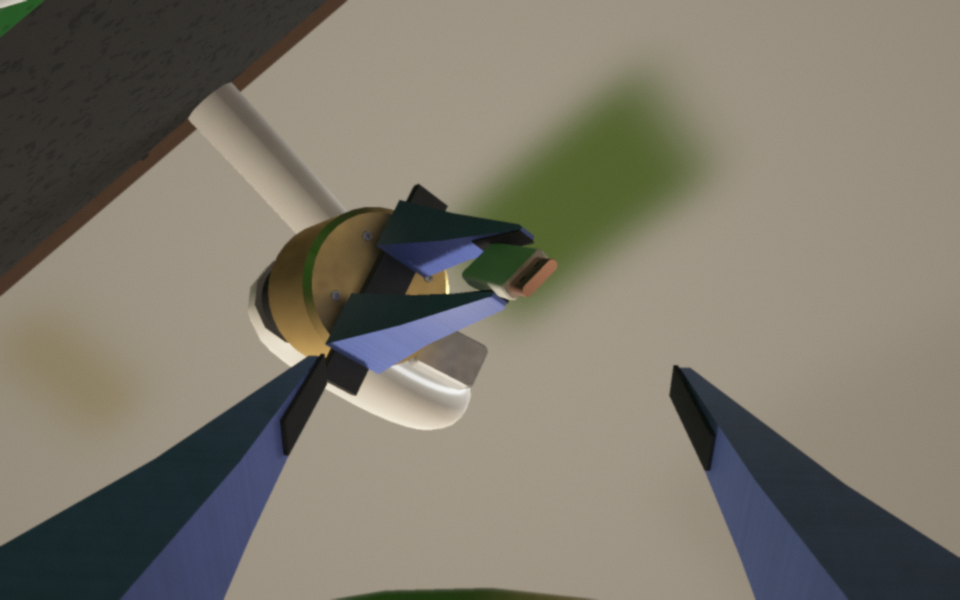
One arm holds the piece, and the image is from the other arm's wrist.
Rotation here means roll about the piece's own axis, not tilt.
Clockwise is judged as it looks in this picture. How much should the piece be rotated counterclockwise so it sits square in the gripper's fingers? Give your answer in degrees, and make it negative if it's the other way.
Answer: 15
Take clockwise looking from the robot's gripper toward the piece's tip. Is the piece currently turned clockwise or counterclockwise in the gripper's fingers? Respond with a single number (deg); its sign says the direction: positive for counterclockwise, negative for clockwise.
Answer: 15
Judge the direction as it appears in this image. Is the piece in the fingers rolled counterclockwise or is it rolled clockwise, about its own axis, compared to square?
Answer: Clockwise
